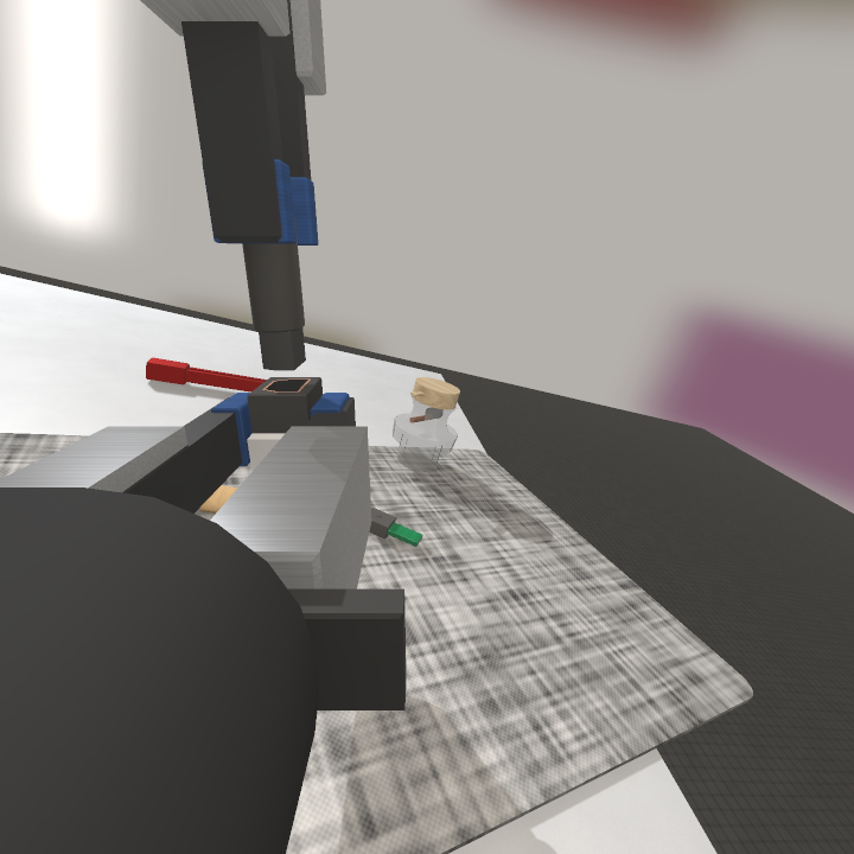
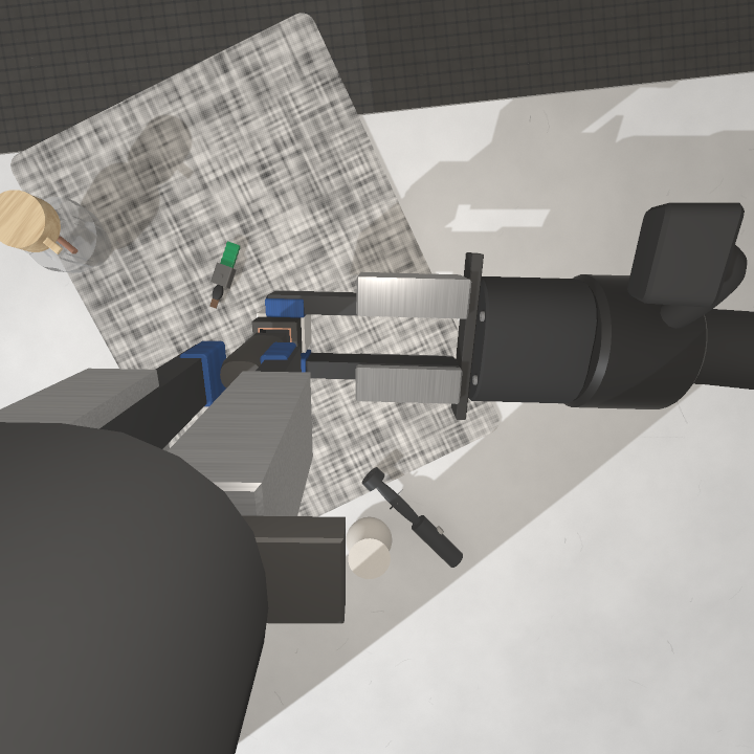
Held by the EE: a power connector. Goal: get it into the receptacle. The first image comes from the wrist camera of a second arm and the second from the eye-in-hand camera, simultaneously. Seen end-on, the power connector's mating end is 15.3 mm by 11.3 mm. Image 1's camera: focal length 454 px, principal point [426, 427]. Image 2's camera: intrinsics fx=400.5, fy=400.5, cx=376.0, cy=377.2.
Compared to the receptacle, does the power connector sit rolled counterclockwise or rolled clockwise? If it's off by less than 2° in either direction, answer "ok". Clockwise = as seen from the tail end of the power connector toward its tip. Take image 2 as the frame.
ok
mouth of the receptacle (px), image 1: [286, 385]
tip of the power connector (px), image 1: [284, 365]
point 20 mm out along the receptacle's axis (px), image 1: [280, 328]
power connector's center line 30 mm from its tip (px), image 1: [274, 275]
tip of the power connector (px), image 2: [272, 343]
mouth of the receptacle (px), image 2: [275, 340]
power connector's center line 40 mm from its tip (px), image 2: [250, 367]
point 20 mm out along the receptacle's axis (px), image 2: [266, 350]
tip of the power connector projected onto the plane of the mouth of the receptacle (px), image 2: [275, 340]
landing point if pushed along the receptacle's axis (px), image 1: [286, 385]
